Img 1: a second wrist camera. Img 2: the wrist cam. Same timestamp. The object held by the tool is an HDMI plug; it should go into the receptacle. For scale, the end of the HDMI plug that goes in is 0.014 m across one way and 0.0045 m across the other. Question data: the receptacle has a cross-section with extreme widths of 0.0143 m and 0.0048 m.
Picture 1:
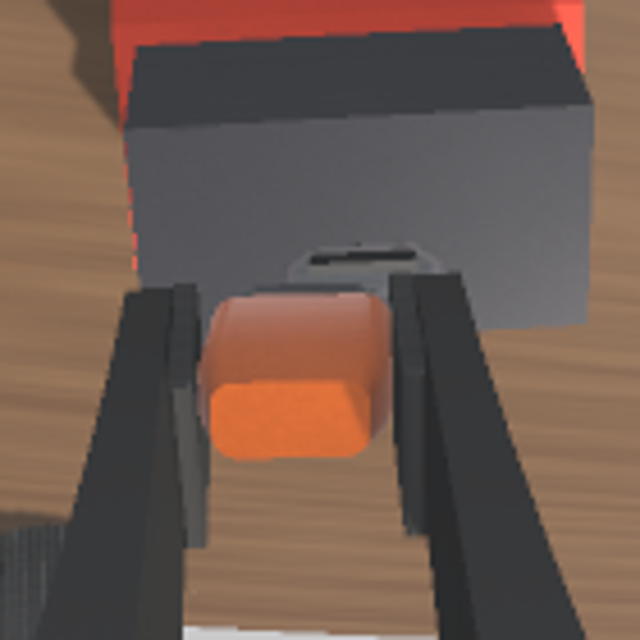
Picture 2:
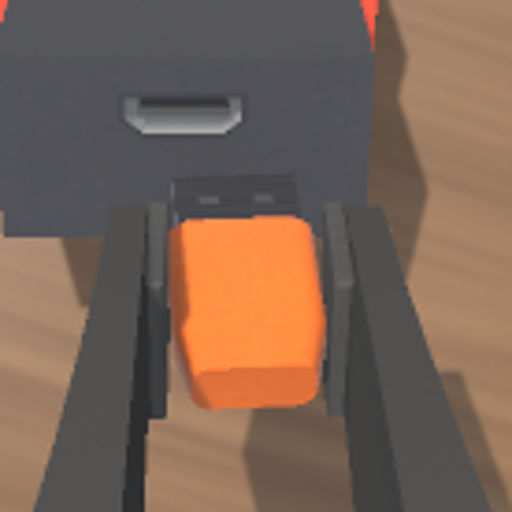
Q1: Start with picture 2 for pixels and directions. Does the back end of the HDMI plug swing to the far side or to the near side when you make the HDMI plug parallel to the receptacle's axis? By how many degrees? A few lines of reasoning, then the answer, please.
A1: If it were straight, the HDMI plug would be seen about 30° from end-on
It's seen about 43° from end-on
Its back end leans 43 - 30 = 13° to the far side, so its tip points to the near side
So: near side, 13°
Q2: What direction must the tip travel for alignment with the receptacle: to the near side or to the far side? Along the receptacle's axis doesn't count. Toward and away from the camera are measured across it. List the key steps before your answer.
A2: Picture 2: tip at [233, 188], receptacle at [183, 115]
Picture 1: tip at [307, 305], receptacle at [363, 271]
Let g be the gap along the axis, d the offset away from picture 2's camera, and s the offset to the right in picture 2
s ≈ 5.9 mm
In picture 2 it looks 8.2 mm out along the axis: 0.45 g + 0.89 d - 0.03 s = 8.2
In picture 1 it looks 2.6 mm out along the axis: 0.5 g - 0.86 d - 0.06 s = 2.6
Solving: g = 11.8 mm, d = 3.4 mm
So: near side
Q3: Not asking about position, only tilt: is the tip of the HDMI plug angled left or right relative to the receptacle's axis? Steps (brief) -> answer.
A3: Tip at [233, 188]
20 mm back along its center line: [246, 316]
If it were straight, that would be at [236, 282]
The difference has a component of 11.6 px right
At about 9.48 px/mm, that's 11.6 / 9.48 = 1.2 mm
Its back end leans asin(1.2 / 20) = 3° that way, so its tip points left
So: left
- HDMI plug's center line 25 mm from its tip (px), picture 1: [293, 398]
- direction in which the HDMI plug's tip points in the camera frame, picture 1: [0.07, -0.23, 0.97]
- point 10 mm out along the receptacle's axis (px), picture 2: [182, 154]
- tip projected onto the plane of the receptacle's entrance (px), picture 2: [231, 140]
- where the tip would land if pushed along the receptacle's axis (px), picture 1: [304, 245]
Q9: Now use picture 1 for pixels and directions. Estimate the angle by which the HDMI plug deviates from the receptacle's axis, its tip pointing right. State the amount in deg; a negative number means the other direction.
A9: 3
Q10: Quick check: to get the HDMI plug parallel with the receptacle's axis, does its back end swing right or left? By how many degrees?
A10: right, 3°
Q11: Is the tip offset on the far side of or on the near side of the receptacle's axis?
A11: near side
